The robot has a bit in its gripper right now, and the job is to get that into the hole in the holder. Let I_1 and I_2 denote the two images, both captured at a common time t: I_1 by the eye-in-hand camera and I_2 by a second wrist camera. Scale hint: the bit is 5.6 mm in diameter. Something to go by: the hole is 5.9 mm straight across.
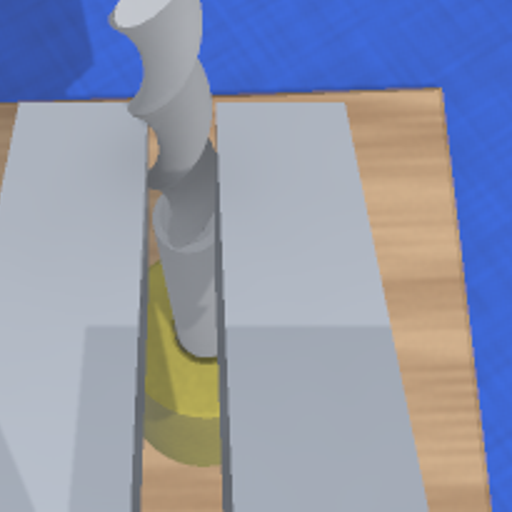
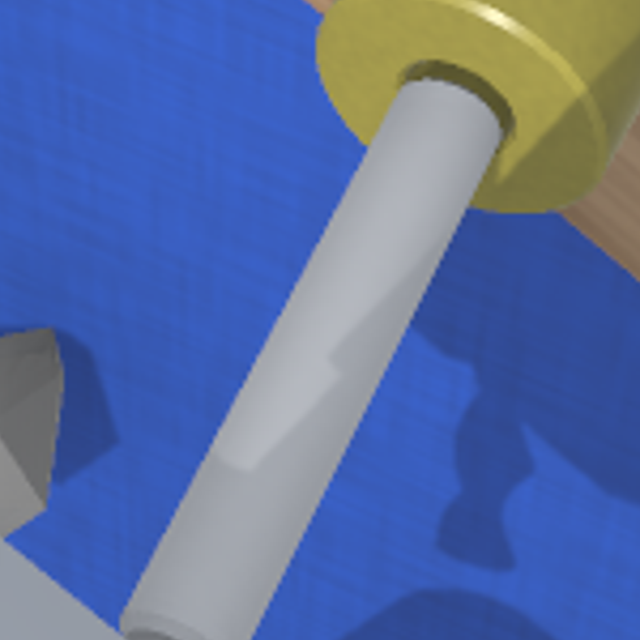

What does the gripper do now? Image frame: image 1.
Tilt the bit's rear end 3 deg right, pivoting on its leading end. Then guide it straight in.
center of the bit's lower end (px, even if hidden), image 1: (206, 328)
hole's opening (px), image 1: (205, 328)
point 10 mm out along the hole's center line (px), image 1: (207, 298)
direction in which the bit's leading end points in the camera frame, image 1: [0.06, 0.51, 0.86]
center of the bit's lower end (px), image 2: (452, 110)
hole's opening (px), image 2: (455, 107)
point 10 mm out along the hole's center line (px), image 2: (367, 254)
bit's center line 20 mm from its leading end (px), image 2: (288, 428)
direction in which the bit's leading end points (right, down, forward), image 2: [0.44, -0.74, 0.51]
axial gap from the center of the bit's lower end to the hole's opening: 0.3 mm
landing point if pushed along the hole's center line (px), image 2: (454, 106)
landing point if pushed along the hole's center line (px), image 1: (206, 329)

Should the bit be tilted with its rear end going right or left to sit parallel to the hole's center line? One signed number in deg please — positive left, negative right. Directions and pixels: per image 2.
3

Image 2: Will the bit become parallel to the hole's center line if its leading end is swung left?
no
